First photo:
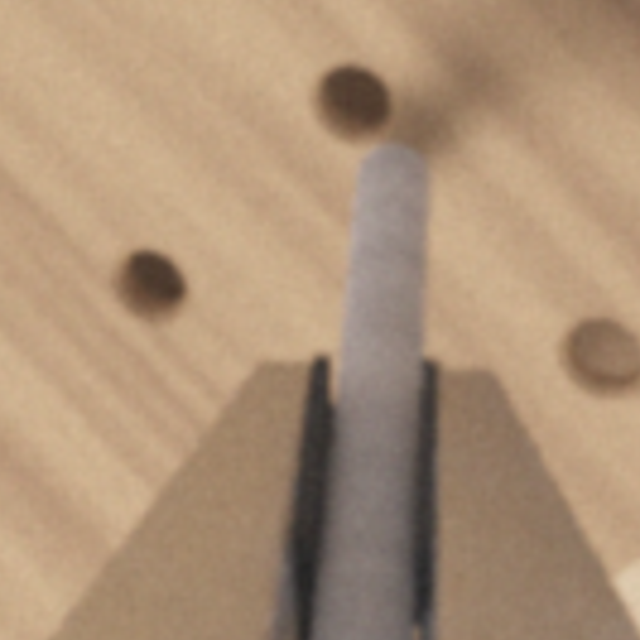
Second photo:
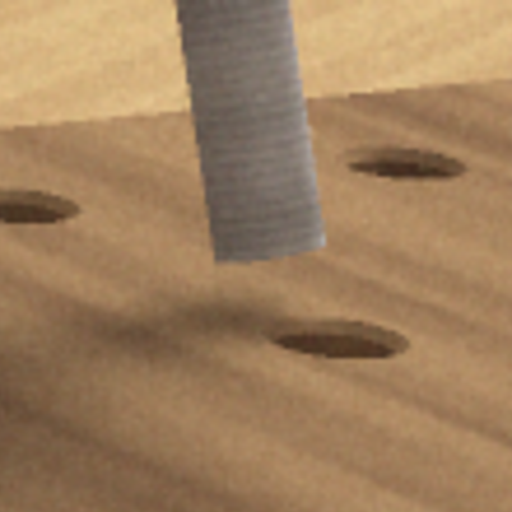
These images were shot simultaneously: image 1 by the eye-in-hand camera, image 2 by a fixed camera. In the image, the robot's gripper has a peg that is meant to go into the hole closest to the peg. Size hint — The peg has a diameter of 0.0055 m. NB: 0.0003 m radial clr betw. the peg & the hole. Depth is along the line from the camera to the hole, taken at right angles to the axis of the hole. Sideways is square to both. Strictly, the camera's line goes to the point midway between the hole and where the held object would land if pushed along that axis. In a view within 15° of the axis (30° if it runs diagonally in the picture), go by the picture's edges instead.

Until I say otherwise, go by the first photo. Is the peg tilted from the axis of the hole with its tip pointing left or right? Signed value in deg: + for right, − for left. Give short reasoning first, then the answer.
Tip at [394, 176]
30 mm back along its center line: [373, 478]
If it were straight, that would be at [246, 422]
The difference has a component of 137.7 px right
At about 17.1 px/mm, that's 137.7 / 17.1 = 8.1 mm
Its rear end leans asin(8.1 / 30) = 16° that way, so its tip points left
So: -16
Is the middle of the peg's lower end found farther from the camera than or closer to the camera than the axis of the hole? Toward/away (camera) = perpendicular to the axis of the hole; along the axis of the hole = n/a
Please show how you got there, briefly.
The first photo: tip at [394, 176], hole at [352, 103]
The second photo: tip at [270, 252], hole at [336, 338]
Let g be the gap along the axis, d the offset away from the first photo's camera, and s the offset to the right in the first photo
s ≈ 5.5 mm
In the first photo it looks 2.6 mm out along the axis: 0.55 g + 0.83 d - 0.03 s = 2.6
In the second photo it looks 3.8 mm out along the axis: 0.97 g + 0.21 d + 0.15 s = 3.8
Solving: g = 2.7 mm, d = 1.5 mm
So: farther
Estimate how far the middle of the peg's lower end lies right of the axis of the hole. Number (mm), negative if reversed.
5.5
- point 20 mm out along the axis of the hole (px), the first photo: [258, 241]
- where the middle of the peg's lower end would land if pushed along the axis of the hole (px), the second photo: [265, 308]
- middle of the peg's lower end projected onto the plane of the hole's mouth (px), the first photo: [404, 157]
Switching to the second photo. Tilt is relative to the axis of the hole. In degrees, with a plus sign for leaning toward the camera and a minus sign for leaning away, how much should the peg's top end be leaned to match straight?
+7°
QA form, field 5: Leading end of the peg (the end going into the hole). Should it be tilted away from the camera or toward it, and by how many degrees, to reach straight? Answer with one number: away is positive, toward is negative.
7°
